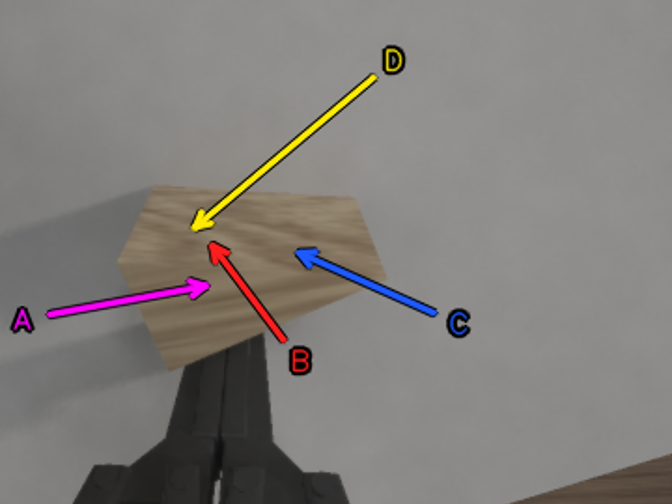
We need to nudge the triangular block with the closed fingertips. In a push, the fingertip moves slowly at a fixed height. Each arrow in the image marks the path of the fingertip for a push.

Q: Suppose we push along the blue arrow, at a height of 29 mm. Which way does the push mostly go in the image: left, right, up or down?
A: left

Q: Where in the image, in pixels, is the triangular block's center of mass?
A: [227, 259]

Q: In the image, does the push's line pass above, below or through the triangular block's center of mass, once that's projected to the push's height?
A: Above it

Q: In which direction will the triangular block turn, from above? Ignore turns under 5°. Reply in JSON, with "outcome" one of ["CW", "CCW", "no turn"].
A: {"outcome": "CCW"}
